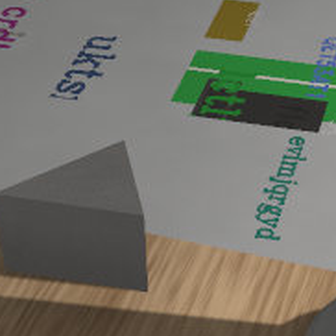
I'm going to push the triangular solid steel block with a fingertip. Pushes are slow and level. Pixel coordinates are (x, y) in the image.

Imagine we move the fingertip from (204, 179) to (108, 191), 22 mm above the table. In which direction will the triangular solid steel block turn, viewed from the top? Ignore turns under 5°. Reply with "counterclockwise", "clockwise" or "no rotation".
counterclockwise
